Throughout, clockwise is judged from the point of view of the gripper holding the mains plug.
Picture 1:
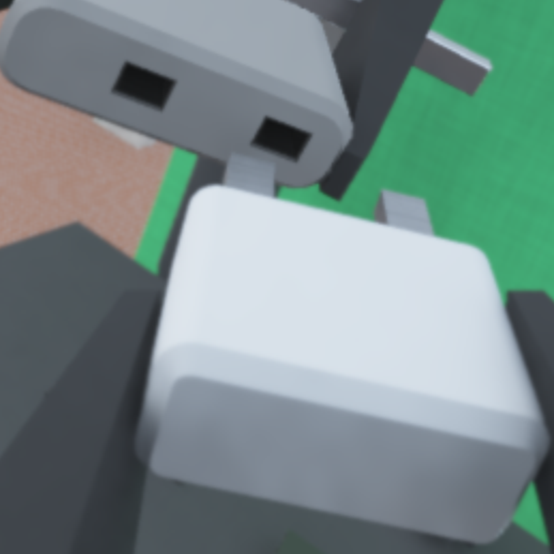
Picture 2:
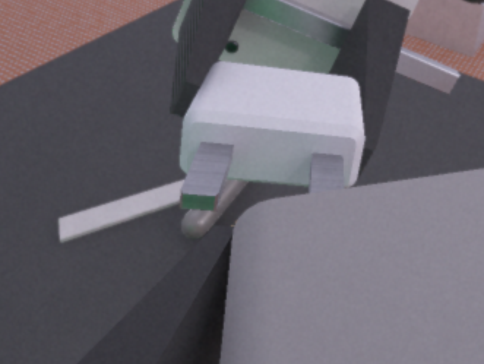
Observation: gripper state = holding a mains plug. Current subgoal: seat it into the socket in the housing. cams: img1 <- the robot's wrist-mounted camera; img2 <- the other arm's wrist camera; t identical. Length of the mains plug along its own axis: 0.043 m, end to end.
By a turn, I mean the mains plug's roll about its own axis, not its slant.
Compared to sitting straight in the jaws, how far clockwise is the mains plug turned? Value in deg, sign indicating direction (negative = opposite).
16
